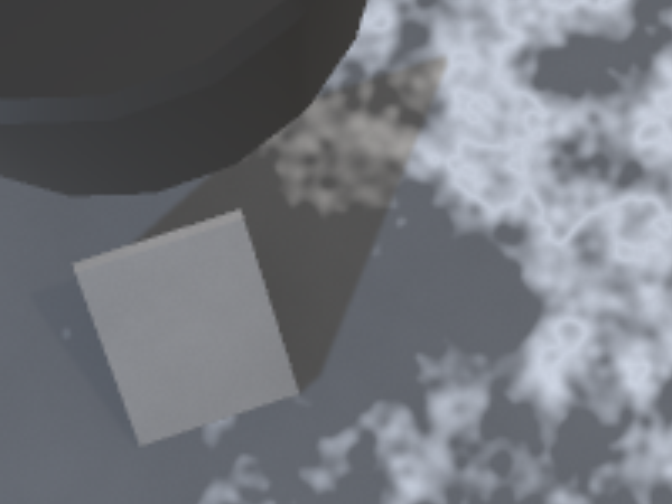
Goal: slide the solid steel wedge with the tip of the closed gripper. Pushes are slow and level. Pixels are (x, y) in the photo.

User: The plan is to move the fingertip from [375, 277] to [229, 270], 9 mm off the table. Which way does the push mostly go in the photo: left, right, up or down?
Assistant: left

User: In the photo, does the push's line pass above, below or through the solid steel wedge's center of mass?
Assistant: Above it

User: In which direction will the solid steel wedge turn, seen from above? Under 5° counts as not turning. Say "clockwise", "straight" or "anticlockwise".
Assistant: anticlockwise
